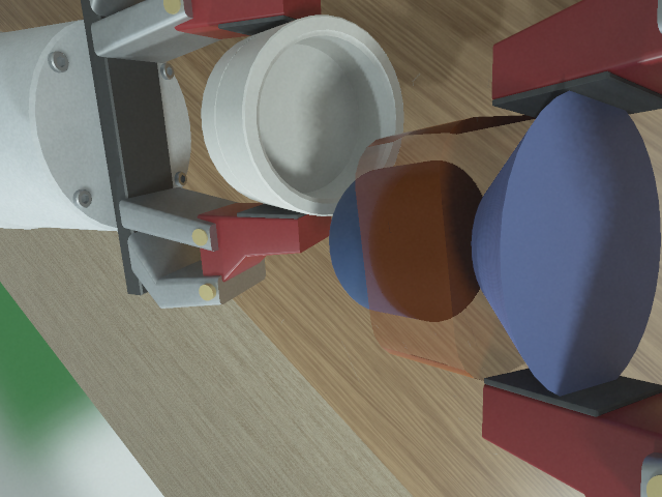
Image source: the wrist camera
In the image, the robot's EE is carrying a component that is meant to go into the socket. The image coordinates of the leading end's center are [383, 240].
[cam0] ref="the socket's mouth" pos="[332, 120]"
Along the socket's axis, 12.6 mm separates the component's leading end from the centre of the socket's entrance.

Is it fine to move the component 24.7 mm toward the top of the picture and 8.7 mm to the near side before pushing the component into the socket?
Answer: Not yet. Swing the component's tail end 9° toward the bottom of the picture, pivoting on its leading end. Then make that move, and guide it straight in.
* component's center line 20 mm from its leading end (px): [455, 241]
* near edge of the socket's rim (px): [261, 105]
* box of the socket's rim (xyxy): [261, 35, 392, 199]
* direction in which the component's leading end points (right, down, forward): [-0.58, -0.03, 0.81]
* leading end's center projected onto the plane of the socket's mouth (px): [349, 231]
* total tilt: 9°
